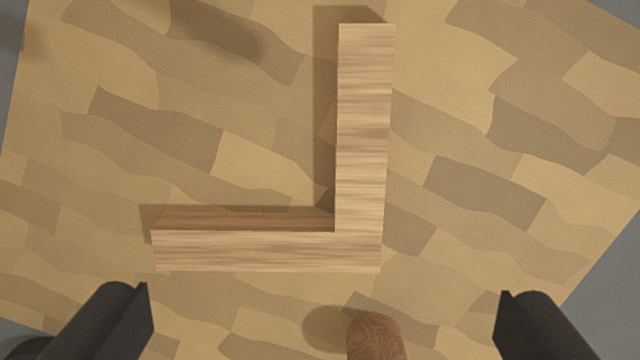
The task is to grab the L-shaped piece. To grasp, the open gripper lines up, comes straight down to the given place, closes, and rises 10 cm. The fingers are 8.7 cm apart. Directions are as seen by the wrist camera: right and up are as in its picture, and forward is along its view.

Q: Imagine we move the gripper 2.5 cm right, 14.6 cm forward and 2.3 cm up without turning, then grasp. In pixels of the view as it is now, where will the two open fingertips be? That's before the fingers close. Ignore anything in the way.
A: (291, 194) and (434, 197)

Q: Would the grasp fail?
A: No.
